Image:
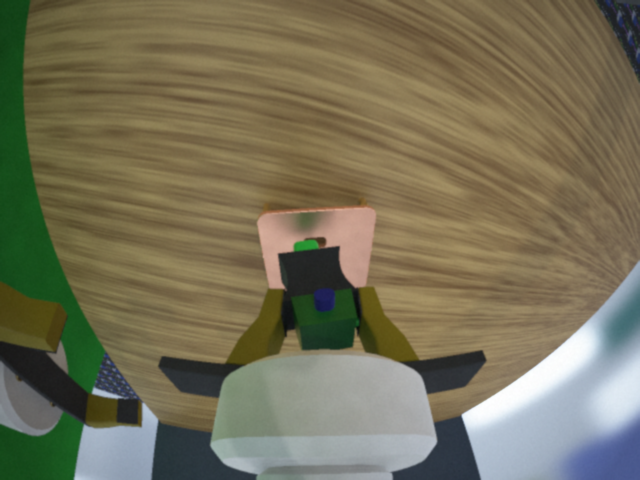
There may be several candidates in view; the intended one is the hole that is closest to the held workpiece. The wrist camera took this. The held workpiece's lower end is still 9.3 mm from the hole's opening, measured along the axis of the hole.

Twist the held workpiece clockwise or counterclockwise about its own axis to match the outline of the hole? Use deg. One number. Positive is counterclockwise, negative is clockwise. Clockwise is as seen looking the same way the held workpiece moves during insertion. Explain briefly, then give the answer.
Across its tip, its midline runs from [293, 247] to [316, 244]
Matched to the hole, that would run from [293, 247] to [316, 244]
So it's rolled about 0°
So: 0

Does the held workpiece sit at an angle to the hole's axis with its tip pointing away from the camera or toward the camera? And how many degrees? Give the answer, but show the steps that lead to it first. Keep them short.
If it were straight, the held workpiece would be seen about 40° from end-on
It's seen about 36° from end-on
Its tail end leans 40 - 36 = 4° toward the camera, so its tip points away from the camera
So: 4° away

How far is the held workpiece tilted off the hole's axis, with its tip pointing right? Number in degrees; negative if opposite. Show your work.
Tip at [305, 246]
50 mm back along its center line: [320, 305]
If it were straight, that would be at [311, 311]
The difference has a component of 9.7 px right
At about 2.06 px/mm, that's 9.7 / 2.06 = 4.7 mm
Its tail end leans asin(4.7 / 50) = 5° that way, so its tip points left
So: -5

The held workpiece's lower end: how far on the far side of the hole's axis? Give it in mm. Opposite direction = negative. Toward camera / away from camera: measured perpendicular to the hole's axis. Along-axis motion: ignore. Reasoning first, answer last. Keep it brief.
Tip at [305, 246], hole at [314, 242]
Gap along the axis ≈ 9.3 mm
Pushed straight in, it lands at [304, 236]
Its miss has a component of 6.9 px toward the camera
Scale that way ≈ 1.19 px/mm
Offset = 6.9 / 1.19 = 5.8 mm
So: -5.8

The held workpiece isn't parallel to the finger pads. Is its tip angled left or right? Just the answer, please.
Left
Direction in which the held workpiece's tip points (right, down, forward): [-0.18, -0.55, 0.81]
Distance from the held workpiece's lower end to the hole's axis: 8.6 mm
